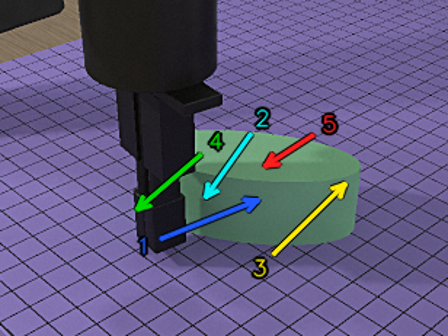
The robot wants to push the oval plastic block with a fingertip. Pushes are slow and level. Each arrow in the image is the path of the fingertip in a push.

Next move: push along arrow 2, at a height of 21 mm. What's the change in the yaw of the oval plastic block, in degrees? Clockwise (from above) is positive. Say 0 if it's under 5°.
-46
